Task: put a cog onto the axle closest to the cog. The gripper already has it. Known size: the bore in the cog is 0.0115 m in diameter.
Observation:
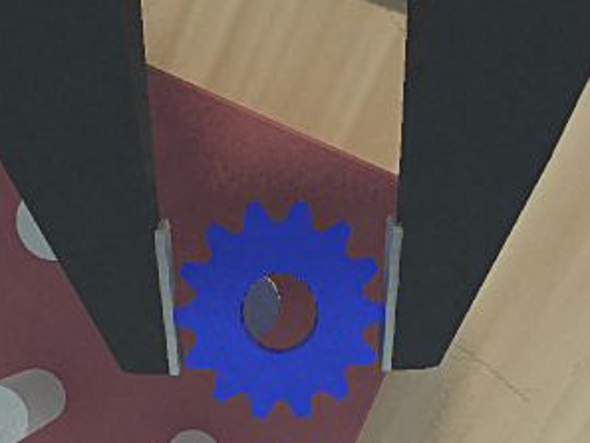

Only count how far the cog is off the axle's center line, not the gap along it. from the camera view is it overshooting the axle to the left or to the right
to the right
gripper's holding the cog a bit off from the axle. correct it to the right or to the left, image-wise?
to the left
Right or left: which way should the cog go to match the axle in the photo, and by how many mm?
Left, 5 mm
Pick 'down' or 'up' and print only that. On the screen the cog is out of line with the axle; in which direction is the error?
down
